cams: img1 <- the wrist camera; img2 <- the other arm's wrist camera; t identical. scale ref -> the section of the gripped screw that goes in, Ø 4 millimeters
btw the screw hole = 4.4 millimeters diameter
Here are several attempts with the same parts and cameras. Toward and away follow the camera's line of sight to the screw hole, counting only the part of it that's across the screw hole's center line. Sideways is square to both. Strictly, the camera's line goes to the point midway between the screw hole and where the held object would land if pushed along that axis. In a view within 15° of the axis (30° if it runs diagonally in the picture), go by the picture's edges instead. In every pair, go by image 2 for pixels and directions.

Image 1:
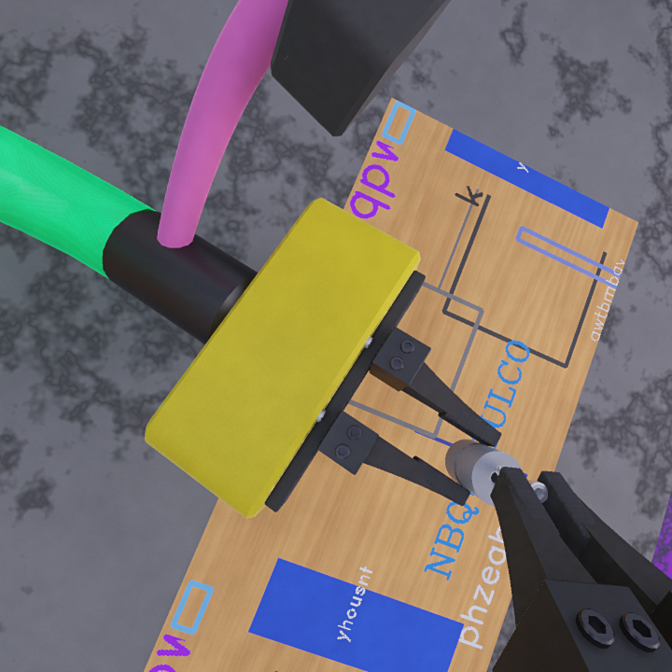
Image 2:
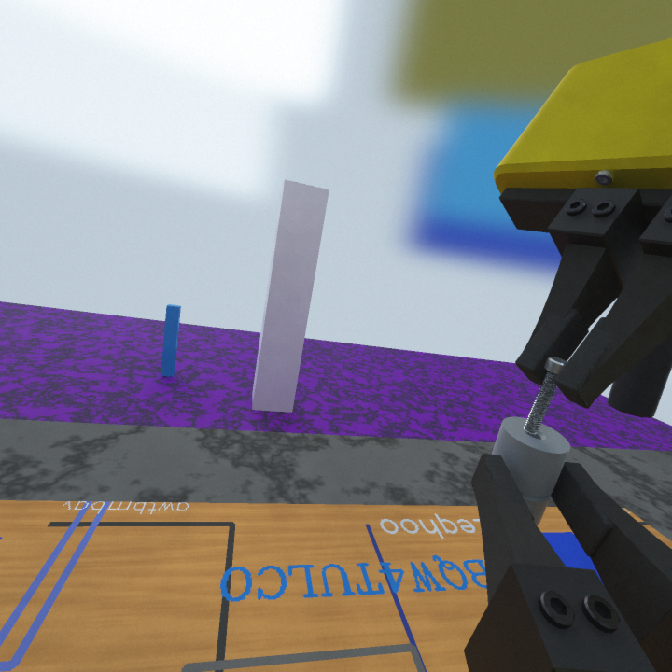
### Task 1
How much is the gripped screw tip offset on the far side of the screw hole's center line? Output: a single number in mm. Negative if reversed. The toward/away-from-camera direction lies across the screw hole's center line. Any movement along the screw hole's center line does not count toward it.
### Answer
-2.7

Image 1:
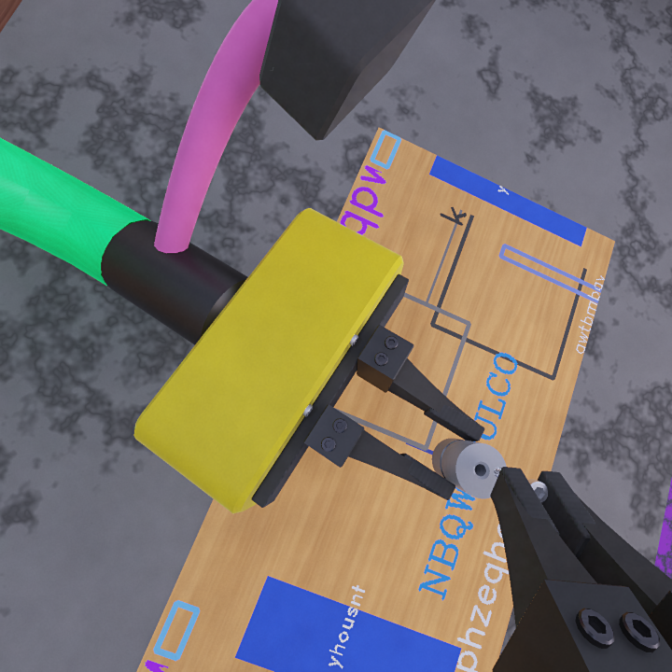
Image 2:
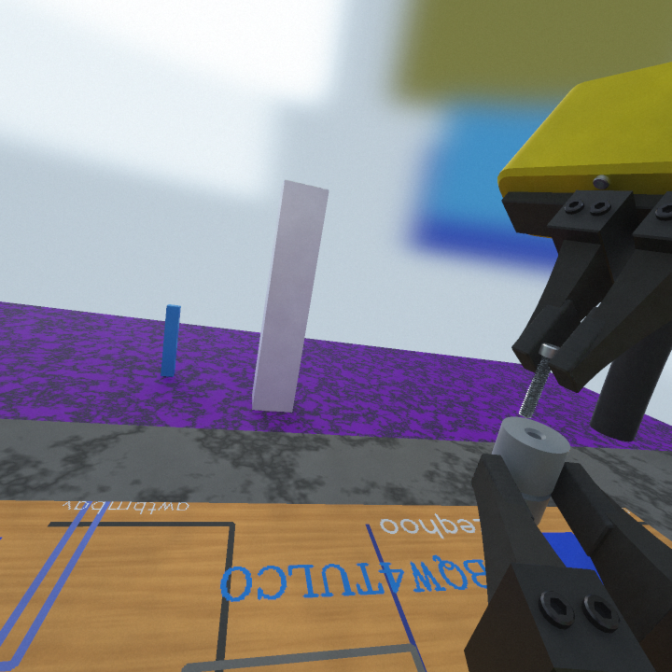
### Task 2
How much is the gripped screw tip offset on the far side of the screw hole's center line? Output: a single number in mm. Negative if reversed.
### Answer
1.8

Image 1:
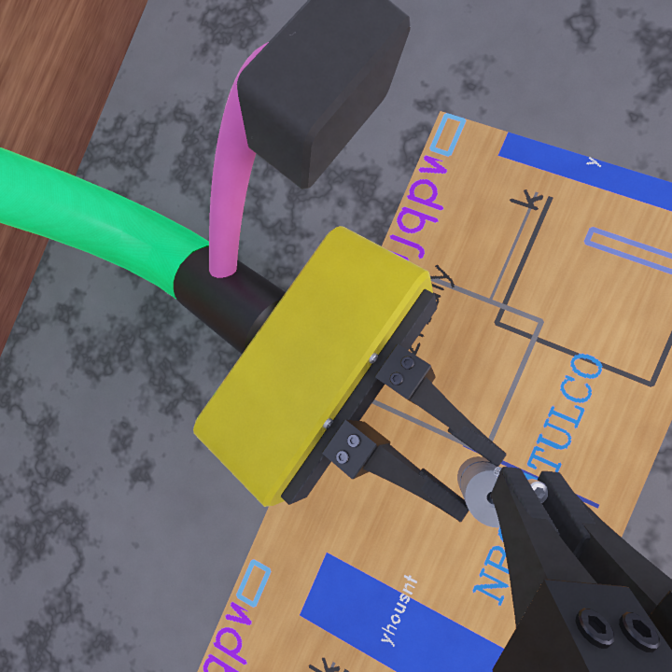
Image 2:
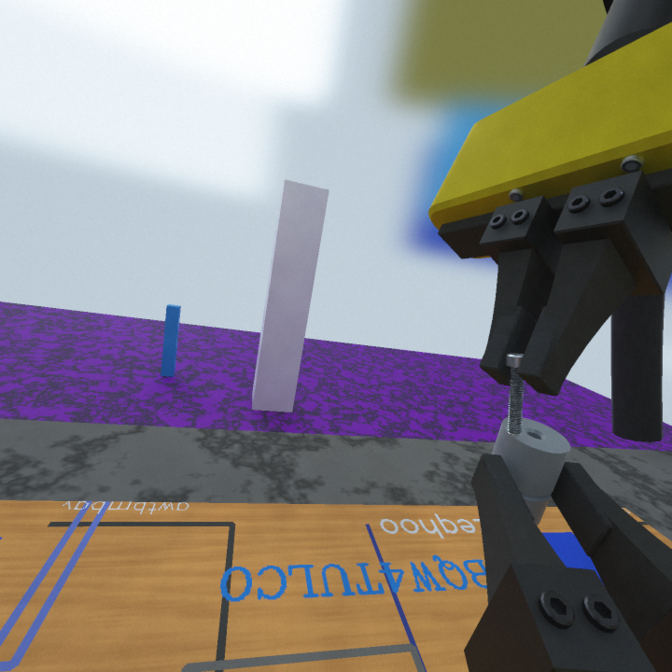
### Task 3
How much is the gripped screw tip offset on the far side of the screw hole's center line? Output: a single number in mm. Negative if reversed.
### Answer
-8.3

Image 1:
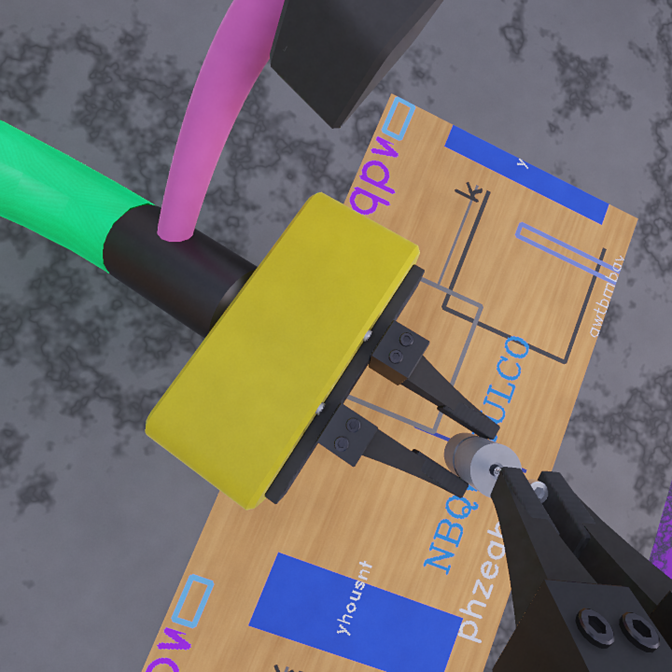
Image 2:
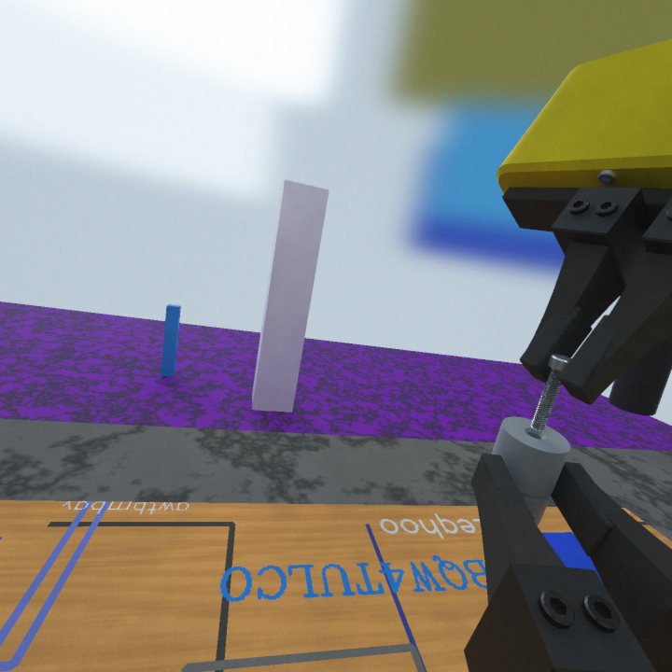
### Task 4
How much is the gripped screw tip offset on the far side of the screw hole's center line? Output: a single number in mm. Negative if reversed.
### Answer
0.0

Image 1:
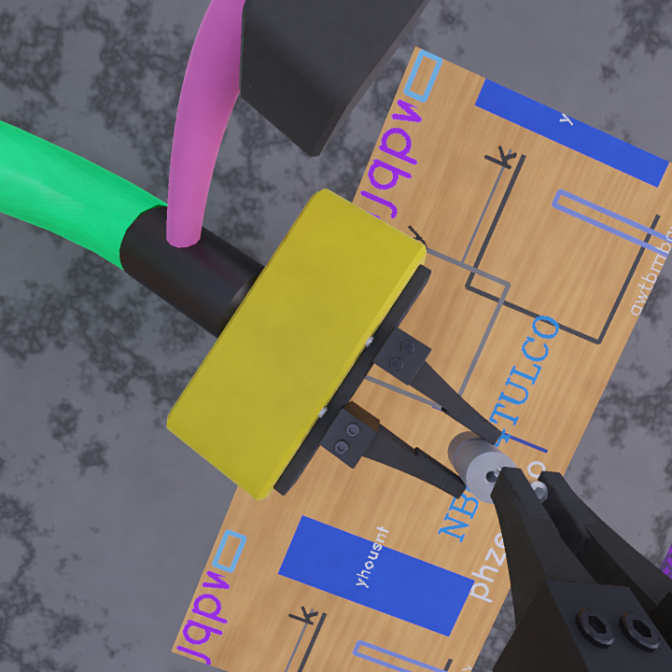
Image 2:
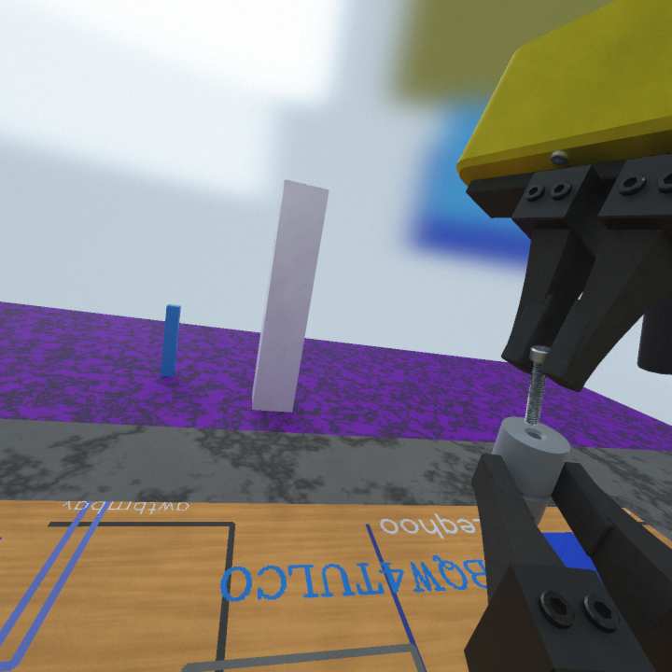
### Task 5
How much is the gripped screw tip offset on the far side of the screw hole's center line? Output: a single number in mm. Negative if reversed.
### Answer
-3.5
